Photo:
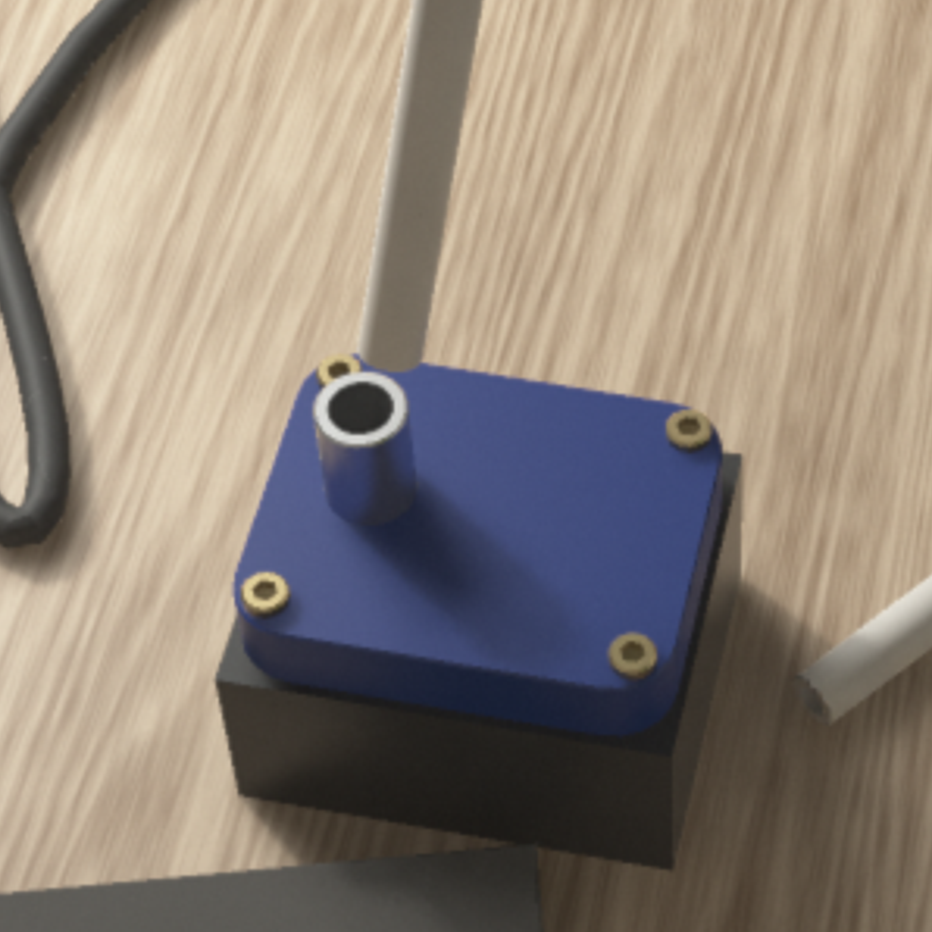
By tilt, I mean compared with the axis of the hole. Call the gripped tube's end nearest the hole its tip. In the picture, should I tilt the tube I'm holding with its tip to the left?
No
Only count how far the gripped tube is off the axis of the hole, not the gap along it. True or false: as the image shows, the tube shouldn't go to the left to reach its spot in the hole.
False
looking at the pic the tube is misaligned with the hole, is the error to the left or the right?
to the right
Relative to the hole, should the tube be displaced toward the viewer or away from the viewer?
Away from the viewer
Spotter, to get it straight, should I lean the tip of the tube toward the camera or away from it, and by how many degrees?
Away from the camera, 16°
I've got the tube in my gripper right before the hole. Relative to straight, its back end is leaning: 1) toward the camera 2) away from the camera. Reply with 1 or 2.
2
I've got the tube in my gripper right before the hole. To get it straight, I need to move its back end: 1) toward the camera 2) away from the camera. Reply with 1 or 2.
1
